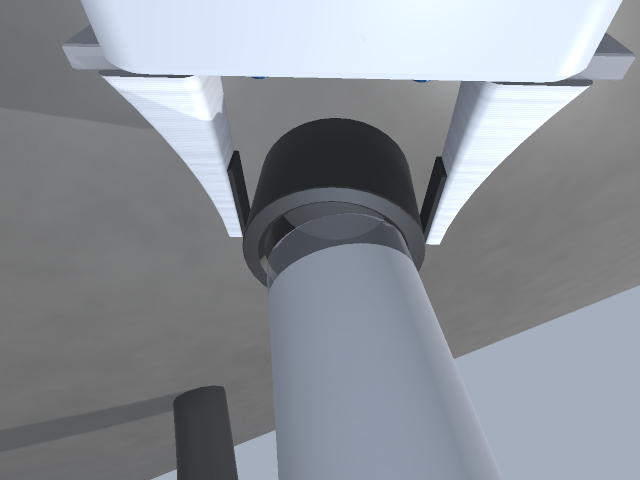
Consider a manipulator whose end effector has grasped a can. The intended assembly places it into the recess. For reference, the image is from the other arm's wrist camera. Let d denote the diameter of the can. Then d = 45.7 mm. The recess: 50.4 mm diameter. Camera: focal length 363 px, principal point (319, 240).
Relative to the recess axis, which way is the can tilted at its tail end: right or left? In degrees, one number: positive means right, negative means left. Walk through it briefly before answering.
Leading end at (336, 260)
50 mm back along its center line: (372, 421)
If it were straight, that would be at (332, 422)
The difference has a component of 40.5 px right
At about 4.26 px/mm, that's 40.5 / 4.26 = 9.5 mm
Its tail end leans asin(9.5 / 50) = 11° that way, so its leading end points left
So: 11
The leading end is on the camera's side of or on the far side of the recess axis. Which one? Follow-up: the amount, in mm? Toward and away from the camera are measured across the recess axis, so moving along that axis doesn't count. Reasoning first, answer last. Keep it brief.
Leading end at (336, 260), recess at (332, 258)
Gap along the axis ≈ 8.4 mm
Pushed straight in, it lands at (336, 242)
Its miss has a component of 16.9 px towards the camera
Scale that way ≈ 1.9 px/mm
Offset = 16.9 / 1.9 = 8.9 mm
So: Camera's side, 8.9 mm
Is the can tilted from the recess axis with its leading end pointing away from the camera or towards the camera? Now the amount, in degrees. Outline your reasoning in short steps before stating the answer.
If it were straight, the can would be seen about 49° from end-on
It's seen about 51° from end-on
Its tail end leans 51 - 49 = 2° away from the camera, so its leading end points towards the camera
So: Towards, 2 degrees
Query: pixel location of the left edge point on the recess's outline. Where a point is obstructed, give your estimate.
(264, 256)
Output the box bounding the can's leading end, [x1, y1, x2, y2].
[272, 214, 397, 296]
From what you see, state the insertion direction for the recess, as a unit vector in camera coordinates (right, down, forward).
[0.05, -0.72, 0.69]
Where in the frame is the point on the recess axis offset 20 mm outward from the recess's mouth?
(331, 305)
